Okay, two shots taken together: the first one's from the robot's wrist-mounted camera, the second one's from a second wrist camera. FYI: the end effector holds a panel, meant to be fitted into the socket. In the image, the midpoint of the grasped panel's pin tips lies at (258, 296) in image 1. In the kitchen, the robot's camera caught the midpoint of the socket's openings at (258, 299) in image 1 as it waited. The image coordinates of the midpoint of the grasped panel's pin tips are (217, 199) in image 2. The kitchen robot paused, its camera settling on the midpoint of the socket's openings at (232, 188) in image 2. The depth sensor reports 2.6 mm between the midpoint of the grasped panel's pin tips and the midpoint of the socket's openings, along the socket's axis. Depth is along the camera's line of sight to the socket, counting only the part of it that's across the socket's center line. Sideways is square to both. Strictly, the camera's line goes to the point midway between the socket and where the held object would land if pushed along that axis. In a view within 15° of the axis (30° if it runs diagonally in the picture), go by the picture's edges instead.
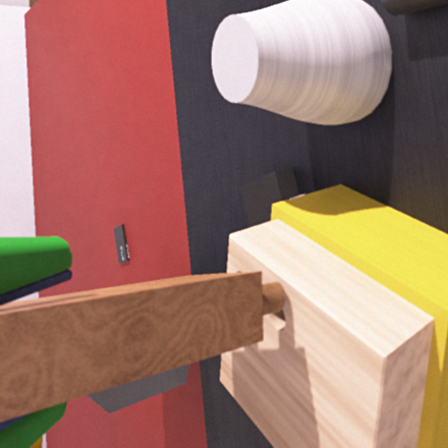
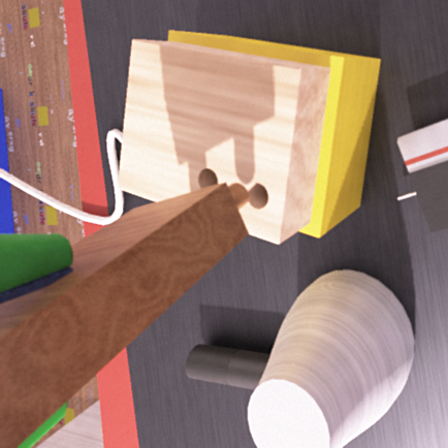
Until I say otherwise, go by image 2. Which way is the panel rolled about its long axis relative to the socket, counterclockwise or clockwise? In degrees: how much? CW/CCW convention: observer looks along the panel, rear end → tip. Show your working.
Across its tip, its midline runs from (212, 188) to (221, 210)
Matched to the socket, that would run from (216, 188) to (217, 209)
So it's rolled about 27° counterclockwise
Final answer: Counterclockwise, 27°

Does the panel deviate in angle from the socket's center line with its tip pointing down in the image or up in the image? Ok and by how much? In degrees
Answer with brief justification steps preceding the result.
Tip at (217, 199)
50 mm back along its center line: (66, 308)
If it were straight, that would be at (59, 263)
The difference has a component of 44.7 px down in the image
At about 4.57 px/mm, that's 44.7 / 4.57 = 9.8 mm
Its rear end leans asin(9.8 / 50) = 11° that way, so its tip points up in the image
Final answer: Up, 11°

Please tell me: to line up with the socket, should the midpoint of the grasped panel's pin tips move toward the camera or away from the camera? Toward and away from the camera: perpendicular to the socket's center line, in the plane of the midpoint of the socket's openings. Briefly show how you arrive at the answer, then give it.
Image 2: tip at (217, 199), socket at (232, 188)
Image 1: tip at (258, 296), socket at (258, 299)
Let g be the gap along the axis, d the offset away from image 2's camera, and s the offset downward in image 2
s ≈ 1.5 mm
In image 2 it looks 5.5 mm out along the axis: 0.67 g + 0.75 d - 0.01 s = 5.5
In image 1 it looks -0.2 mm out along the axis: 0.88 g - 0.47 d - 0.07 s = -0.2
Solving: g = 2.6 mm, d = 5.0 mm
Final answer: Toward

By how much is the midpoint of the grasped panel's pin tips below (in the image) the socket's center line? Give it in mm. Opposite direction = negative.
+1.5

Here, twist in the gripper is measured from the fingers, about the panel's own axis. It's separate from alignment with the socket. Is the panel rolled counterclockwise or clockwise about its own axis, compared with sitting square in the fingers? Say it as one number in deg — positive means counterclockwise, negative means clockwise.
+25

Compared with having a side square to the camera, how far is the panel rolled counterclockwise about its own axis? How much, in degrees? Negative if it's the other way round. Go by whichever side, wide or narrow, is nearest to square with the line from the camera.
-15

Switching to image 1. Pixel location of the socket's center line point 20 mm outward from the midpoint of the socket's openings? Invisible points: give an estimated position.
(198, 327)

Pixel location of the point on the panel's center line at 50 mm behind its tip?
(70, 336)

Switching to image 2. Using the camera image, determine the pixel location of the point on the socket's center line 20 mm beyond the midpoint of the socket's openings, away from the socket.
(186, 206)

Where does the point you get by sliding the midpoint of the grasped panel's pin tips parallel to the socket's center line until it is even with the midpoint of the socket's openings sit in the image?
(222, 197)

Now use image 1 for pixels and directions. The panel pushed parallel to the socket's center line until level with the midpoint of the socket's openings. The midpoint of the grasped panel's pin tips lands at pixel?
(265, 293)
